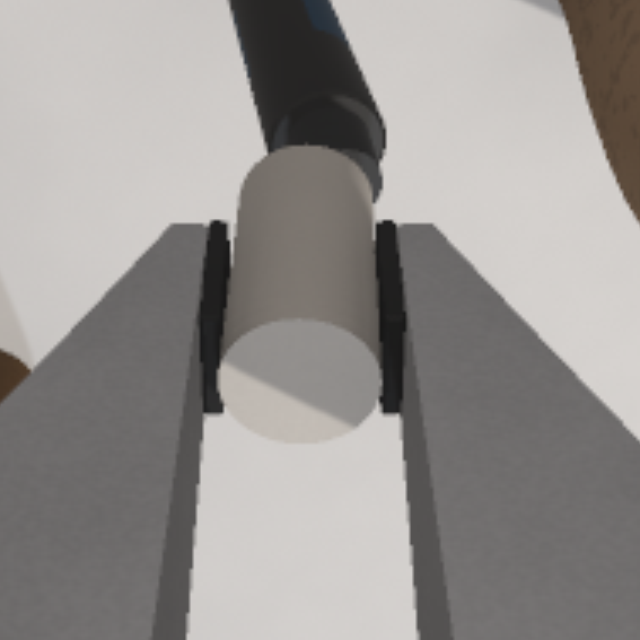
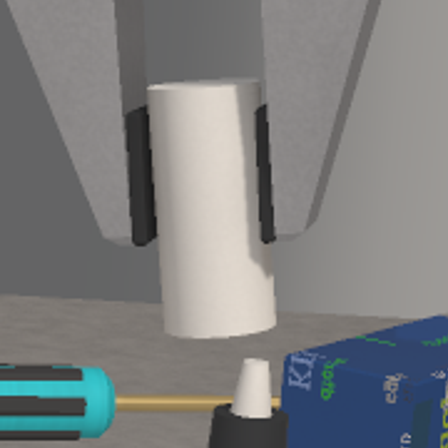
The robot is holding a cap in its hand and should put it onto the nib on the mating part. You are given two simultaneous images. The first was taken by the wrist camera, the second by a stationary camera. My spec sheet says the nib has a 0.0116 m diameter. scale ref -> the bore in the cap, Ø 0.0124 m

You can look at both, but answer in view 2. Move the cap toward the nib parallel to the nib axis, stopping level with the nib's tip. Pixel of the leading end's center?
x=218, y=350
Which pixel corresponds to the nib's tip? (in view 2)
x=256, y=361
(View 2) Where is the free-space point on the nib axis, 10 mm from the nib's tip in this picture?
x=263, y=291
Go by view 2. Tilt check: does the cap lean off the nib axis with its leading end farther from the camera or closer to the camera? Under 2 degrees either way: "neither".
neither
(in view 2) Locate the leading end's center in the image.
x=220, y=329
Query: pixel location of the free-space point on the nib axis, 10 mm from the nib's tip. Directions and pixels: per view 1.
x=367, y=258
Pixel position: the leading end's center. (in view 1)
x=306, y=201
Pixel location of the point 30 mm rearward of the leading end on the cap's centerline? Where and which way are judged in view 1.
x=300, y=356
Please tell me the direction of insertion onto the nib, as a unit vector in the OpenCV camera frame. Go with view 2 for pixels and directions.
[-0.10, 0.98, 0.17]
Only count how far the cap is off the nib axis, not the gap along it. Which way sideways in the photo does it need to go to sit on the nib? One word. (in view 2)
right
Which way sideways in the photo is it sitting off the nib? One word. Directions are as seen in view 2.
left
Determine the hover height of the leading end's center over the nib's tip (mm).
3 mm
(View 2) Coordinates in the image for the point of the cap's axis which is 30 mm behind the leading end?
x=205, y=115
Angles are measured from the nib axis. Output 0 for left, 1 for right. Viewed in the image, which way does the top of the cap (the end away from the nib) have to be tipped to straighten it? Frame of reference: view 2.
1
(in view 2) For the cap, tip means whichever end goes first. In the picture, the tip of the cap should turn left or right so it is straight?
left
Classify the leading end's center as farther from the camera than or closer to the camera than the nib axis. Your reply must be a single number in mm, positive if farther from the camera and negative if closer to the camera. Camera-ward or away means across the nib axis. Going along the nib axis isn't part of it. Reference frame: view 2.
5
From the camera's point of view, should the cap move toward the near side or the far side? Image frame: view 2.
Toward the near side.
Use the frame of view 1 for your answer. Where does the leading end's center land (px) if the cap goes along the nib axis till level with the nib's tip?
x=302, y=188
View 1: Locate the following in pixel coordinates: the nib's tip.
x=352, y=215
